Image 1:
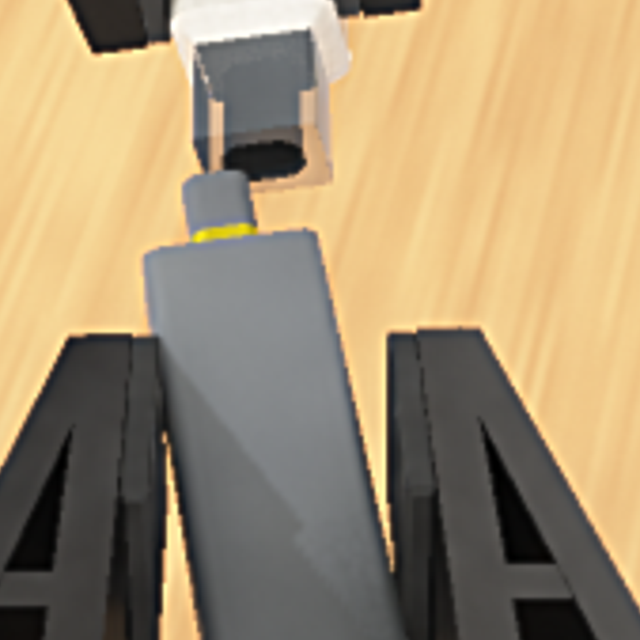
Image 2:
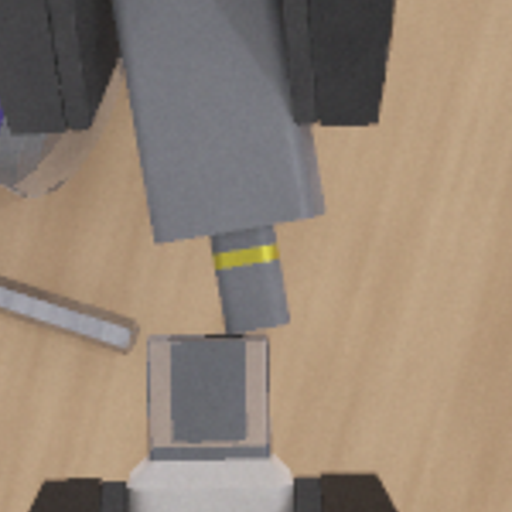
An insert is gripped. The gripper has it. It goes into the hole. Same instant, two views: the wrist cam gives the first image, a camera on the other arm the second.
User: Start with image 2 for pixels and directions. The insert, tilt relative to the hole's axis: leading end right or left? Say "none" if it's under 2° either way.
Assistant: Right
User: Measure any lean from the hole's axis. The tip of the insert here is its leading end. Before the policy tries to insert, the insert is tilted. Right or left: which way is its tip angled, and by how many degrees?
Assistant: Right, 9 degrees
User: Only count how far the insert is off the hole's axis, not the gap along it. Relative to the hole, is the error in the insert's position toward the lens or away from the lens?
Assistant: Away from the lens
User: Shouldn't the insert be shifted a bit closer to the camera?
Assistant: Yes
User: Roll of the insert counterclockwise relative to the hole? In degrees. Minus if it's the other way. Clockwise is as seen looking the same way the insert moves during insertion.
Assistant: -11
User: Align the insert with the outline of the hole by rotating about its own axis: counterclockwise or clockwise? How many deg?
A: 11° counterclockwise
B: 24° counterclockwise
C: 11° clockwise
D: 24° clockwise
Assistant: A
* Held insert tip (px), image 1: (214, 185)
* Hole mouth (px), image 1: (263, 161)
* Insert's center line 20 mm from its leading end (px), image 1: (263, 440)
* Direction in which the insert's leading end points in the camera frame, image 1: [-0.15, -0.78, 0.61]
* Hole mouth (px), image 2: (207, 337)
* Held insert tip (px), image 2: (258, 328)
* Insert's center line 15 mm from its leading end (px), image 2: (222, 117)
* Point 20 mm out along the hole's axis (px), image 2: (201, 48)
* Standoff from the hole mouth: 0.5 mm
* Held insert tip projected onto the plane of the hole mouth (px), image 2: (258, 335)
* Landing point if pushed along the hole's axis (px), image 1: (214, 179)
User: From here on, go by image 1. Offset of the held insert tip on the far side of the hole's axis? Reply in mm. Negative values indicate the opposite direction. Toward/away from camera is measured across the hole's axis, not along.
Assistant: 2.0
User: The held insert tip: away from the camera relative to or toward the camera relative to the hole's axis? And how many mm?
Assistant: 2.0 mm away
